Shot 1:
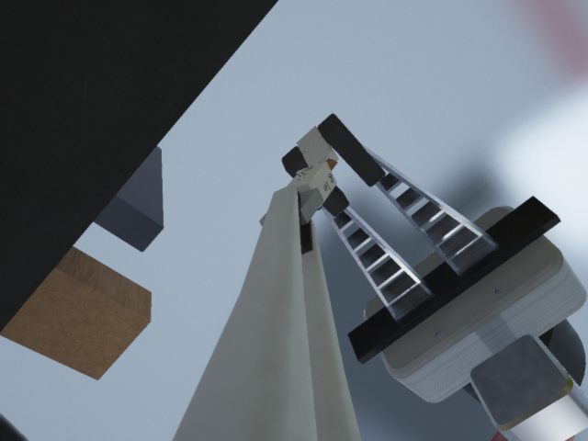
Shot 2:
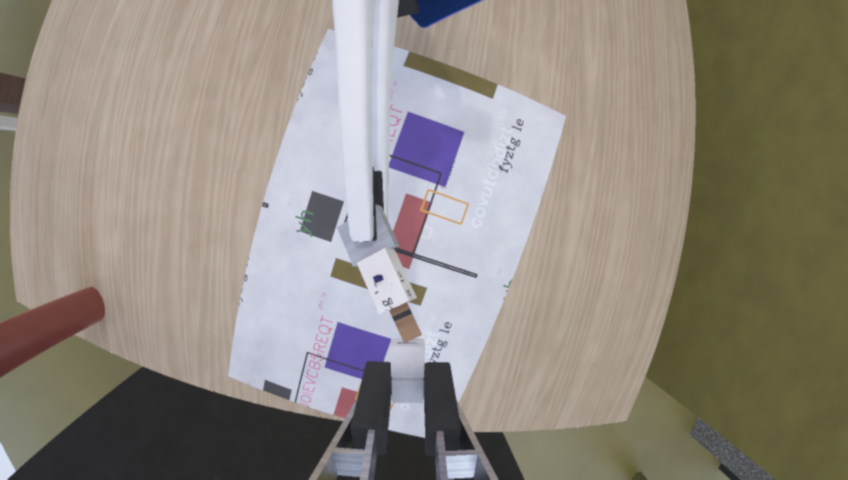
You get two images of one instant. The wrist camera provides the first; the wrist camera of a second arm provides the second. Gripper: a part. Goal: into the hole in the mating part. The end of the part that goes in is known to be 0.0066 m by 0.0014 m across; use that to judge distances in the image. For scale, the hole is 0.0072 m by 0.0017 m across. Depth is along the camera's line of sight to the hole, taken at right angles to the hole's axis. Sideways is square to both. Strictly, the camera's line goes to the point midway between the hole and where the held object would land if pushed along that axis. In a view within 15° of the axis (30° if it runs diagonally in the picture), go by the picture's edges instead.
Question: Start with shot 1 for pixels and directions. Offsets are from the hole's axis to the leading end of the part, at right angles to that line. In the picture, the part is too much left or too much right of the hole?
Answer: Too much right
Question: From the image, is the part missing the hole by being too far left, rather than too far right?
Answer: No
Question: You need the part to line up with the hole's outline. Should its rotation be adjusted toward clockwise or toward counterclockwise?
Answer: It should be adjusted toward counterclockwise.
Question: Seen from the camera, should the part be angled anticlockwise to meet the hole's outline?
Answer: Yes
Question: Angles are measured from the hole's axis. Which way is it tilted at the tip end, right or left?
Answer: right
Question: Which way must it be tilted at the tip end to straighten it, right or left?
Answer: left
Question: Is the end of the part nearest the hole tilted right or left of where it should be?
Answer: right
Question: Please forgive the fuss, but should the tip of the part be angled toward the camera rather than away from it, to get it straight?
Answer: Yes
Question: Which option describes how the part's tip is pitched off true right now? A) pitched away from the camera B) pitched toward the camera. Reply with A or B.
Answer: A
